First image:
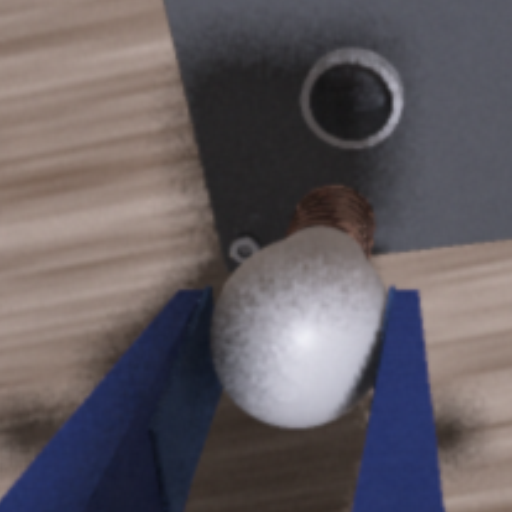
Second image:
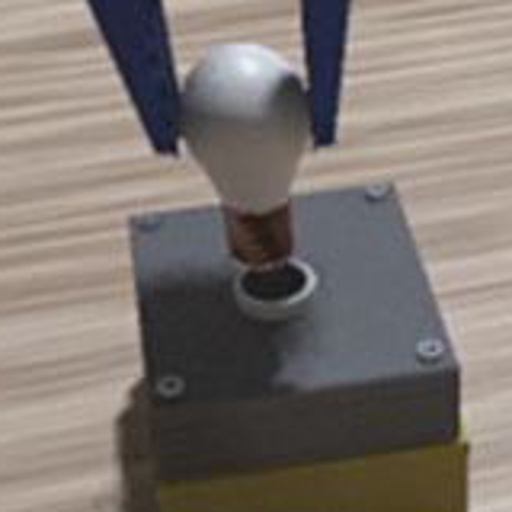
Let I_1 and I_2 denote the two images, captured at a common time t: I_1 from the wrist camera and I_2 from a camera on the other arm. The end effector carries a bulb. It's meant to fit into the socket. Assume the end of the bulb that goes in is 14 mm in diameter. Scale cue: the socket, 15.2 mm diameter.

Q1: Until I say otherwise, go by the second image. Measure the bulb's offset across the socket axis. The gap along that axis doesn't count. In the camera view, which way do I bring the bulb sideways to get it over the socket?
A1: To the right
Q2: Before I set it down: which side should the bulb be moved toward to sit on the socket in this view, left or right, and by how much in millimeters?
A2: Right, 2 millimeters
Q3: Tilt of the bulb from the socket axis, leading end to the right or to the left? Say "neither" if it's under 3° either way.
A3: neither
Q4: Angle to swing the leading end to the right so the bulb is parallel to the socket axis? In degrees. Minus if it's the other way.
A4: 0
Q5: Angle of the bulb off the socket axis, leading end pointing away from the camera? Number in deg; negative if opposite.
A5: 1
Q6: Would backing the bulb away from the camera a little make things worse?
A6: No
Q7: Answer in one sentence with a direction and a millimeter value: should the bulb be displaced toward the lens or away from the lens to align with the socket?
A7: It should be displaced 14 mm away from the lens.
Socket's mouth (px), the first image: (351, 102)
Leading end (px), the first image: (335, 220)
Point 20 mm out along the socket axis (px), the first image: (333, 151)
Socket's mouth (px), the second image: (274, 281)
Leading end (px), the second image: (262, 251)
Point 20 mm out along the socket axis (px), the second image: (264, 201)
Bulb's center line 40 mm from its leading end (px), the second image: (238, 63)
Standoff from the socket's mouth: 0.017 m
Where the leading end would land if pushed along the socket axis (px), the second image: (271, 319)
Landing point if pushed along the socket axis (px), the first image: (350, 172)
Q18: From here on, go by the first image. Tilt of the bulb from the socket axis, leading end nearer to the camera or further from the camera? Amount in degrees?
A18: Nearer, 1°
